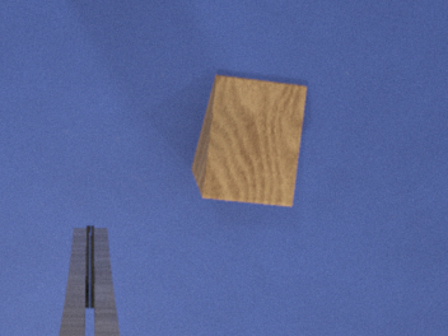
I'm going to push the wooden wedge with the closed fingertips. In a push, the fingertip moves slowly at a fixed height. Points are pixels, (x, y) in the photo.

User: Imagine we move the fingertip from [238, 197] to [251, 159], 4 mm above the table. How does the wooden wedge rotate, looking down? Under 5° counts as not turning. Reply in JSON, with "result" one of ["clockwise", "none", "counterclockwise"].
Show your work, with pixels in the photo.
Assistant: In the photo, it goes mostly up.
The center of mass is at [246, 150]. Projected to the push's height, it's at [243, 144].
The push's line passes right of the center of mass.
Pushing up, right of the center of mass, turns it counterclockwise.
Answer: {"result": "counterclockwise"}
